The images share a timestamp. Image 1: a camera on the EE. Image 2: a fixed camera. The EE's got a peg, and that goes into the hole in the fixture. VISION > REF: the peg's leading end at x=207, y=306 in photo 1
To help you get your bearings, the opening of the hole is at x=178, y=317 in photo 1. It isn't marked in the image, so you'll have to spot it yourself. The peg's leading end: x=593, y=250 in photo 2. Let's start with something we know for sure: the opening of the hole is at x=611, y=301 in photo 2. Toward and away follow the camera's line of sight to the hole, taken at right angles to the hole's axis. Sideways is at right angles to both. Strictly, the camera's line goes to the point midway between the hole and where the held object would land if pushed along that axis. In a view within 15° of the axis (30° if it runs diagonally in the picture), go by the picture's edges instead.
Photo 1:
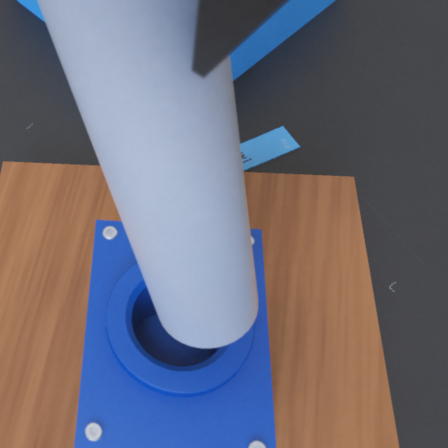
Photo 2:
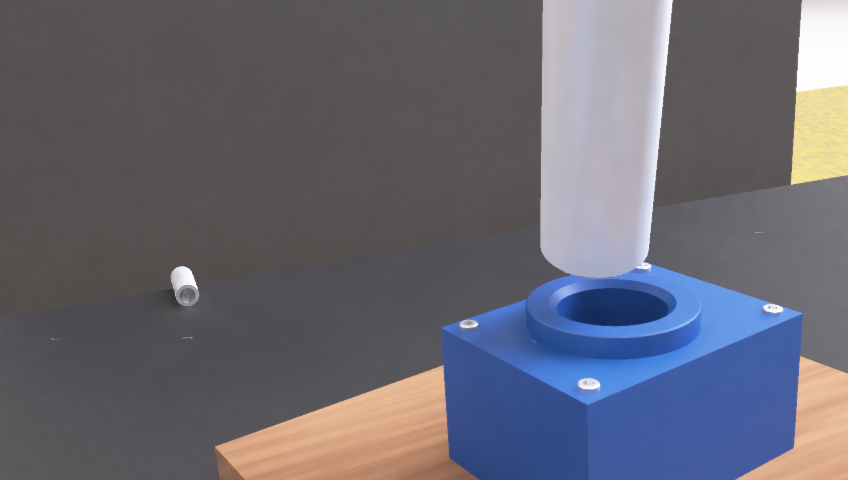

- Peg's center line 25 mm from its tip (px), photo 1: x=195, y=258
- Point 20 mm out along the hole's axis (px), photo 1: x=185, y=294
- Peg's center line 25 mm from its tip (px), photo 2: x=597, y=172
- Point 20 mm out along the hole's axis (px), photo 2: x=611, y=230
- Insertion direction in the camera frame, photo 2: [0.07, 0.95, 0.31]
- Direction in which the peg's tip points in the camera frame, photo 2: [0.06, 0.81, 0.58]
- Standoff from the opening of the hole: 13 mm
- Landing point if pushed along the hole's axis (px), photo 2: x=594, y=294
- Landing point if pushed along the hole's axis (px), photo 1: x=201, y=319
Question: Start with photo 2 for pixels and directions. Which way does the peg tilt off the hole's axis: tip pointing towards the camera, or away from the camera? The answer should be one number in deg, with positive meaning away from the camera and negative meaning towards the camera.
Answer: 17
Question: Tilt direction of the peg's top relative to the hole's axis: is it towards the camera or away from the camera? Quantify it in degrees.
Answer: 17 deg towards
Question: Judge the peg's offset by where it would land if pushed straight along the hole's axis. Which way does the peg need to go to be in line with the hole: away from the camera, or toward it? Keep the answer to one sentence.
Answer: It needs to go toward the camera.
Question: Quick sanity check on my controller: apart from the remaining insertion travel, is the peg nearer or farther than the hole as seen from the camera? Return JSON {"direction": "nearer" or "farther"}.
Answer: {"direction": "farther"}
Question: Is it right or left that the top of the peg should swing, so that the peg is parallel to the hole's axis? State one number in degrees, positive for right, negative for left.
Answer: -3
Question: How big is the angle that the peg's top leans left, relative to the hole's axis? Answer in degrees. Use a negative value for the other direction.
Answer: -3
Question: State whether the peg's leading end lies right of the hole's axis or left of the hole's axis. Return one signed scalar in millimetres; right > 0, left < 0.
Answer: -5
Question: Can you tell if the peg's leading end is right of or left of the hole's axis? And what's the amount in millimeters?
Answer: 5 mm left
